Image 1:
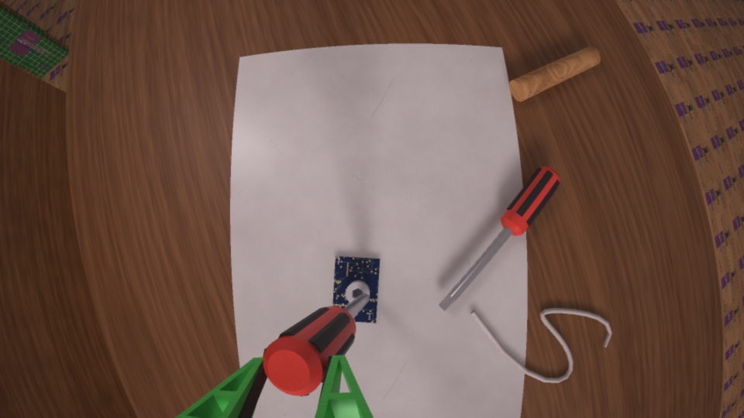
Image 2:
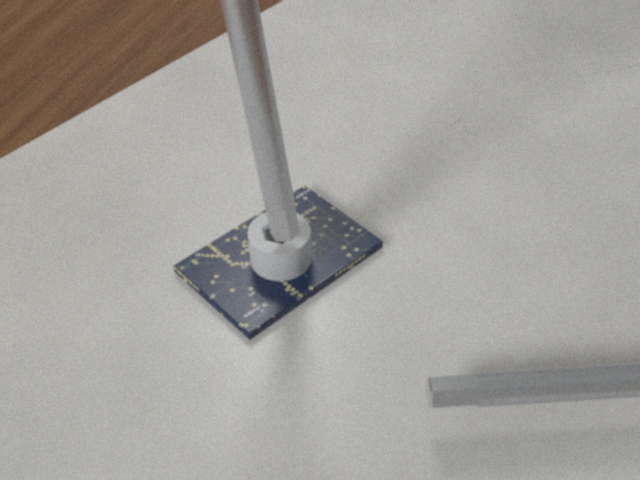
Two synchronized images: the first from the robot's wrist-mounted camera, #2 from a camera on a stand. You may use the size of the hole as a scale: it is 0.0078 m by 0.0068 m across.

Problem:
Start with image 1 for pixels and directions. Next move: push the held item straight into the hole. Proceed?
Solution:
Not yet. Swing the held item's tail end 8 deg to the right, pivoting on its tip. Roll it 11 deg clockwise, as seen from its tail end. Move the held item 5 mm to the left and 2 mm toward the top of the picture. Then guide it straight in.
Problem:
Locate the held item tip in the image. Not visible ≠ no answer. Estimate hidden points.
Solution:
(364, 297)
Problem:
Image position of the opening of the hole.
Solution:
(357, 293)
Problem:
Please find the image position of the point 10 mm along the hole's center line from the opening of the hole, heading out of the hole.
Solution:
(356, 296)
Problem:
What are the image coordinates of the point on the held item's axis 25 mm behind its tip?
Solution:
(356, 305)
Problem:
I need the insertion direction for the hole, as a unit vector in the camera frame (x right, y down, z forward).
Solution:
[0.01, 0.08, 1.00]
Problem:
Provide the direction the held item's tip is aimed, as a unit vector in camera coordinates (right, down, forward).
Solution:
[0.16, 0.07, 0.99]
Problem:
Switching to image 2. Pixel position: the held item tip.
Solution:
(285, 234)
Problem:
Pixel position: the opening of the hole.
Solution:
(279, 231)
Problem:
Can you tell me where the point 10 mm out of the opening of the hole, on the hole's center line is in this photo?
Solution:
(277, 201)
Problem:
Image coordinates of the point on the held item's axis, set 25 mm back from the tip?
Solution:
(268, 148)
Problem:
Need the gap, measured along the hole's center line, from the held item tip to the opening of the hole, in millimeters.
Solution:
4 mm
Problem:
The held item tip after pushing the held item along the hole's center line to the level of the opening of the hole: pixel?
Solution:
(286, 244)
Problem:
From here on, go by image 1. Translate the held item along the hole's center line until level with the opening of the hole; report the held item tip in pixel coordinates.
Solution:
(364, 297)
